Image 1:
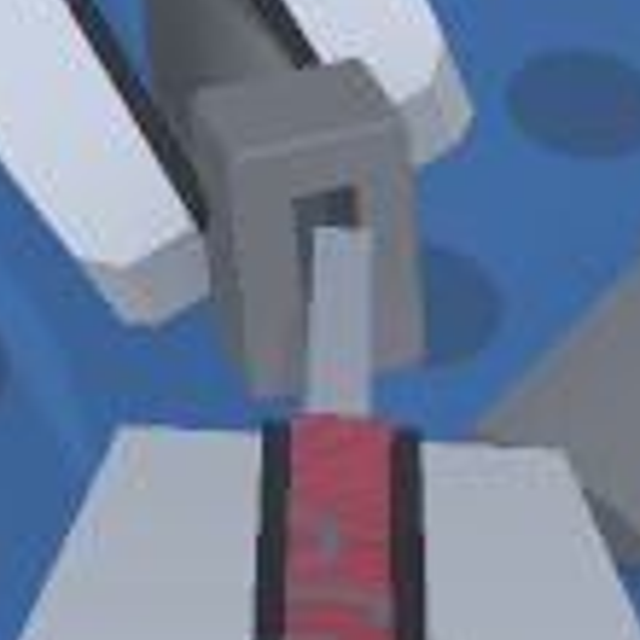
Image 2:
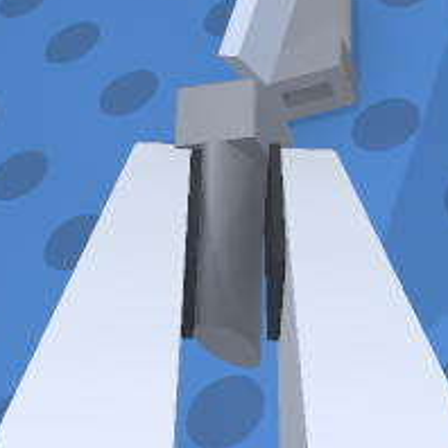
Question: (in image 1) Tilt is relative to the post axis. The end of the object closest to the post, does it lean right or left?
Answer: It leans right.
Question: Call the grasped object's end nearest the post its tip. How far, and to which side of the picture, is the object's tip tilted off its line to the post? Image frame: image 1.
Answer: 18° to the right
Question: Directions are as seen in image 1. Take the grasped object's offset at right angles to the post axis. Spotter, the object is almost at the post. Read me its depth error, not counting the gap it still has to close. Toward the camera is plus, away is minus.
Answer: -1 mm
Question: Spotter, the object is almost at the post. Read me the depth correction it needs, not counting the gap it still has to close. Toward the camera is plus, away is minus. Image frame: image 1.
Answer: +1 mm
